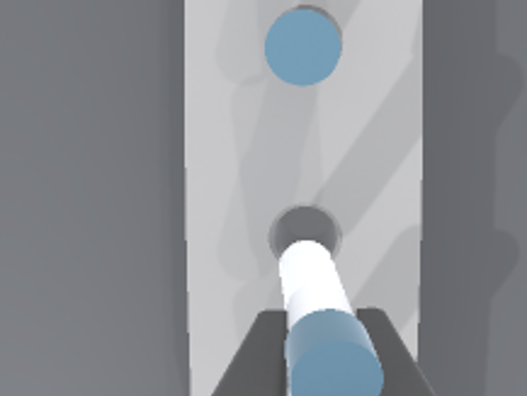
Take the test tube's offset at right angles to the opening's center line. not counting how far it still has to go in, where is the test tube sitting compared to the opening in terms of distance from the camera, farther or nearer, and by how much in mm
farther, 2.8 mm
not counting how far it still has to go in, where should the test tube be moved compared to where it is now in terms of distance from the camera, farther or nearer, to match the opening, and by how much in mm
nearer, 2.8 mm
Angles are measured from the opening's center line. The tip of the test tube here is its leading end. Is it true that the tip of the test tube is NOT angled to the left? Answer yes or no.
no
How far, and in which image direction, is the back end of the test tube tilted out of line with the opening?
5.0° to the right
